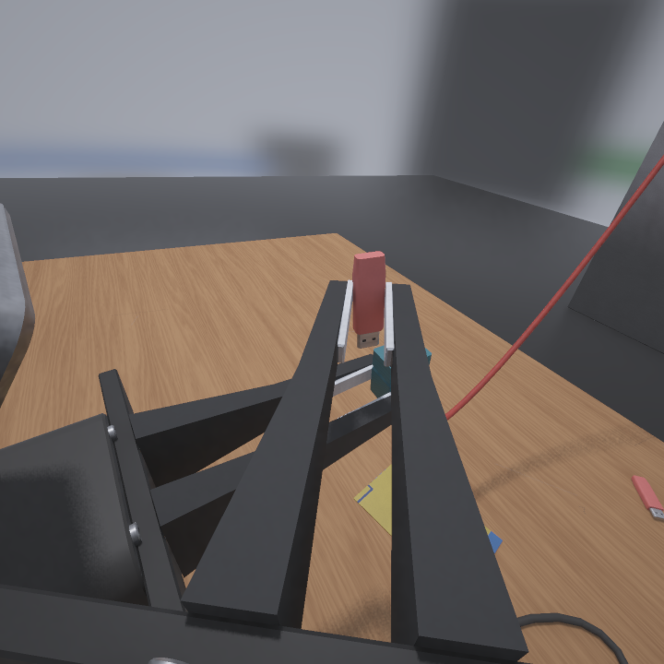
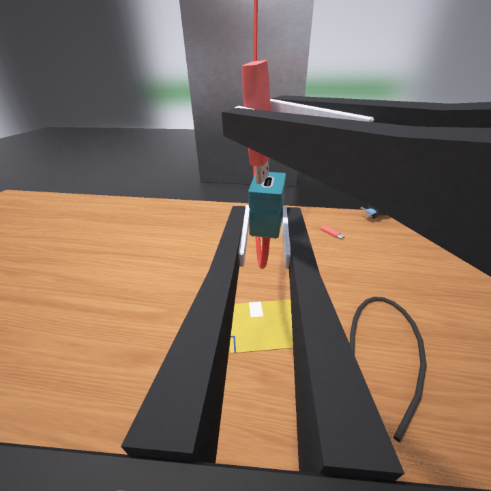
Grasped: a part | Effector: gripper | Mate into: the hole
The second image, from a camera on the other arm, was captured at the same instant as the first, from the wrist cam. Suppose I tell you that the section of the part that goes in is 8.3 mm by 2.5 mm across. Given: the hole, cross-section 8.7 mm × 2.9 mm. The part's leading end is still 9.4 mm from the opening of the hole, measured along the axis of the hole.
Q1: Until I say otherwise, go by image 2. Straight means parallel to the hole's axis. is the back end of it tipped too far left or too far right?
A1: left
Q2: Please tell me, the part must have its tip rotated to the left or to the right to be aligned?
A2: To the left.
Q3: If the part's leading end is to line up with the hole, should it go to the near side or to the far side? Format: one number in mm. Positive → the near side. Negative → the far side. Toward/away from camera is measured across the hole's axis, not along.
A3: -16.7
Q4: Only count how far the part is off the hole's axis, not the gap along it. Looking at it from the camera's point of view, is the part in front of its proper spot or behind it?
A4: front
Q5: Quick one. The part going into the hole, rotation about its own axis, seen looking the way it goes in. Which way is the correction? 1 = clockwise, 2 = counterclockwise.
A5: 2
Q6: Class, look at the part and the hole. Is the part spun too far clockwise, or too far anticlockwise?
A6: clockwise
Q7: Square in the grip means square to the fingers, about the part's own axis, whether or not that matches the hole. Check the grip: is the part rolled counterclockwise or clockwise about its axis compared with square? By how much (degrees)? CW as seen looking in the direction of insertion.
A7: 21° counterclockwise
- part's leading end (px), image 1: (367, 345)
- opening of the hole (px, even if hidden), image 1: (402, 351)
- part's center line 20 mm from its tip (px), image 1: (368, 296)
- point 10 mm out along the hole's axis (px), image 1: (405, 331)
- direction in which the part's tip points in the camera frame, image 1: [0.04, 0.84, 0.54]
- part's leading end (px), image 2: (262, 179)
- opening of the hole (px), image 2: (267, 181)
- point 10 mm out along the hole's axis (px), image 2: (268, 158)
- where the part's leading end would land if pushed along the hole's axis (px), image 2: (262, 202)
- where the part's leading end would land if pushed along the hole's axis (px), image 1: (366, 364)
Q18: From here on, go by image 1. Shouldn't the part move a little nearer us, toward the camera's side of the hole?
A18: No
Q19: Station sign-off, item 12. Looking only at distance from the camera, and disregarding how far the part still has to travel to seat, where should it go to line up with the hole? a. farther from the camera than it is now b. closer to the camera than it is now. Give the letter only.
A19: a
